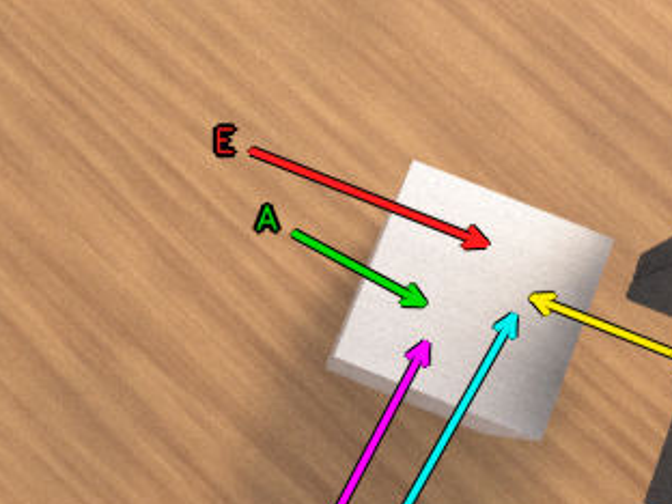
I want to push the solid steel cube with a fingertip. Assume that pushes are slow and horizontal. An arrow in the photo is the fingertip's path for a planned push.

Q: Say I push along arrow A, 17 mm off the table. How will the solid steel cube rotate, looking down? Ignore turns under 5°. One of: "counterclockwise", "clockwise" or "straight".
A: straight
